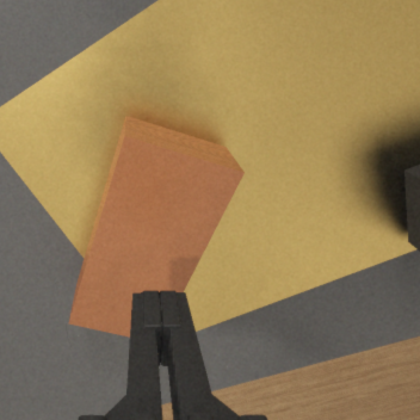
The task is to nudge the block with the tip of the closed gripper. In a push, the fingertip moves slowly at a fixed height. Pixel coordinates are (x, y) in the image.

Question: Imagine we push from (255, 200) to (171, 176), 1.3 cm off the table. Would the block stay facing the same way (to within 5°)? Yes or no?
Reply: No
